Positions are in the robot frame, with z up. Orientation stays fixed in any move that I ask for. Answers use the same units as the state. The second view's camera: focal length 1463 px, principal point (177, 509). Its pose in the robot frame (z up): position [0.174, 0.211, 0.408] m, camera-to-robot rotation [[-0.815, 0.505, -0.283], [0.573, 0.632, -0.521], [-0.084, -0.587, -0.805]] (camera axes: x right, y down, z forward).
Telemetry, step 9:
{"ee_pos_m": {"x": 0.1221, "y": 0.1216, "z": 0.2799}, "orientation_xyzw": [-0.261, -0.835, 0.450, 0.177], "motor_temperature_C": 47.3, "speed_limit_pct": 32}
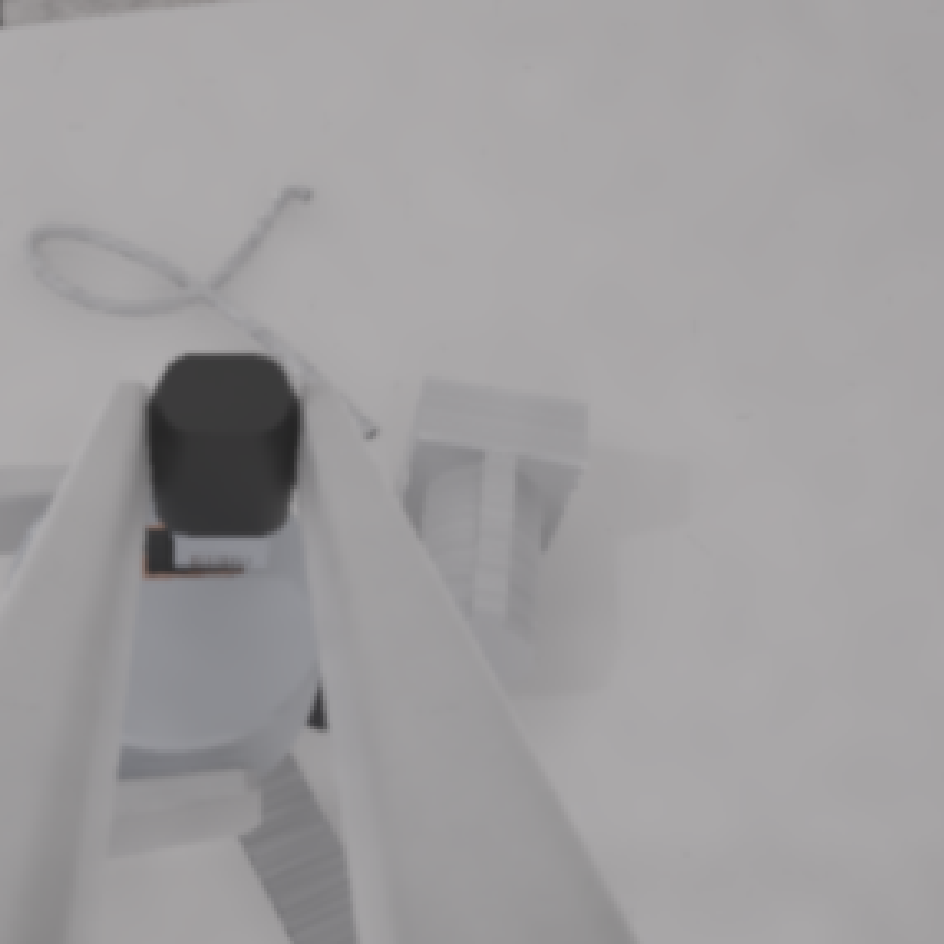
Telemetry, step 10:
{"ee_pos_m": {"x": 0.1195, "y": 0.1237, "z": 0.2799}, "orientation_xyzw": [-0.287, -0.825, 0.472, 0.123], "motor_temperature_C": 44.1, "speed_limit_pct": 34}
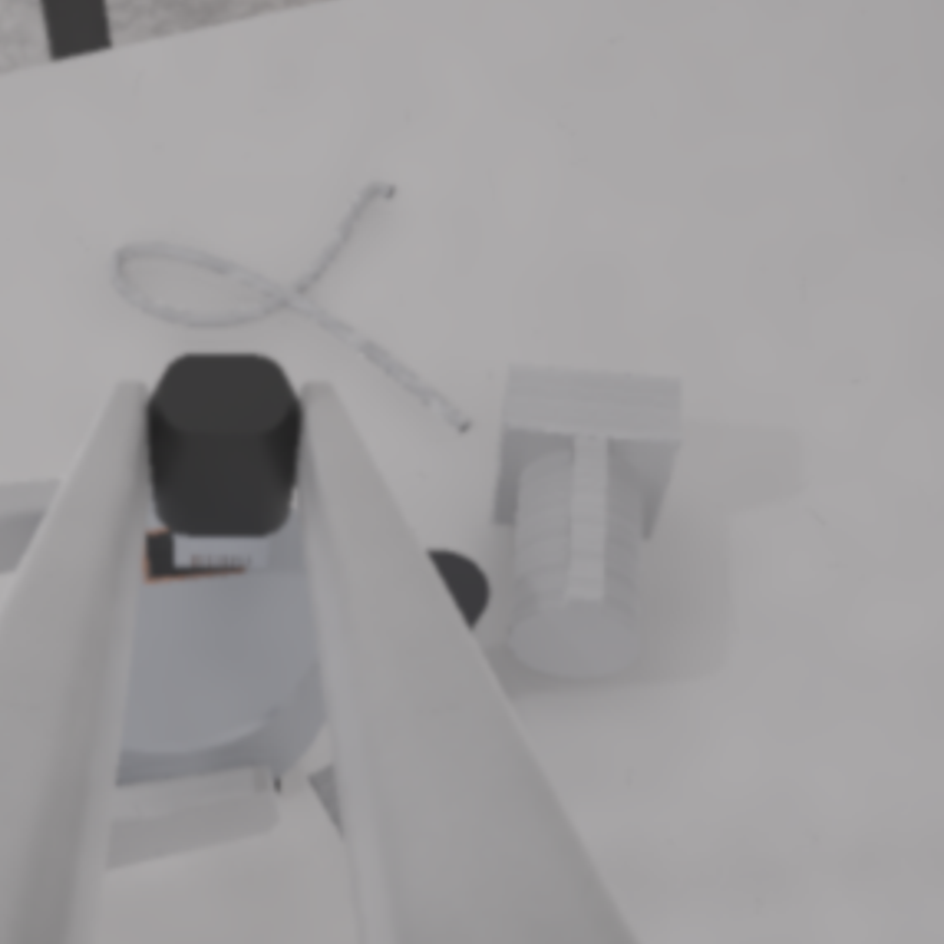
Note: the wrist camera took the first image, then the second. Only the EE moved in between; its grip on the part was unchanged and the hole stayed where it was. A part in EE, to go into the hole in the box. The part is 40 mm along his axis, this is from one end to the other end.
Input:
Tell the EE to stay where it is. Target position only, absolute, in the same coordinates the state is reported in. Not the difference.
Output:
{"x": 0.1195, "y": 0.1237, "z": 0.2799}
